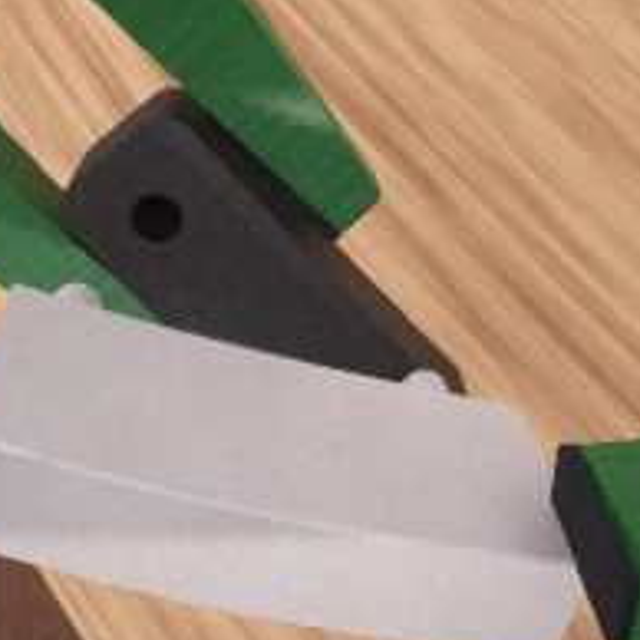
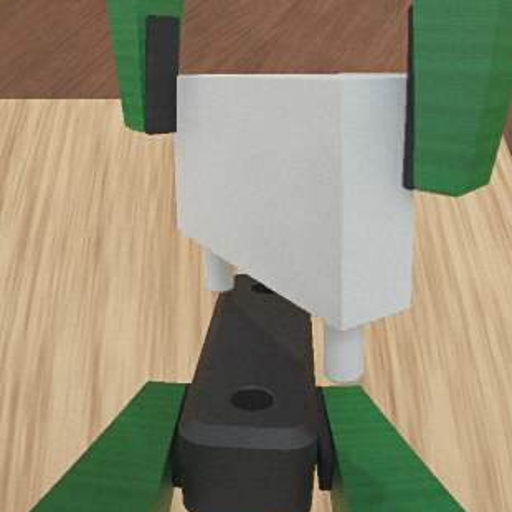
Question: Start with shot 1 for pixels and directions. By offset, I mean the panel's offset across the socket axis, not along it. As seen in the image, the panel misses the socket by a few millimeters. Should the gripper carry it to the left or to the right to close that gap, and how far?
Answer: To the right, 2.7 mm

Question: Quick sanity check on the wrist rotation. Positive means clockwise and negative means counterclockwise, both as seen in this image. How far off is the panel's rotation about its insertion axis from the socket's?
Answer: -31.6°

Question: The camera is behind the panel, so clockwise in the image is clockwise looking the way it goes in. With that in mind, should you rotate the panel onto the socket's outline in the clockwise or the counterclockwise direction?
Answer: Rotate it in the clockwise direction.

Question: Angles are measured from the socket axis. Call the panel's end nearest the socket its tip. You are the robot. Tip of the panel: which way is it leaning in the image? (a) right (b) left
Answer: b

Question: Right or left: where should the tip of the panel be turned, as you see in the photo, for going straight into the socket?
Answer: right

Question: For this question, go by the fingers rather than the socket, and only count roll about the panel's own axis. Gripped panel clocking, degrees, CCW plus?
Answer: -16.0°

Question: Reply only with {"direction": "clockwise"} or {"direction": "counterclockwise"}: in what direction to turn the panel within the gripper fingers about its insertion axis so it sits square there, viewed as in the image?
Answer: {"direction": "counterclockwise"}
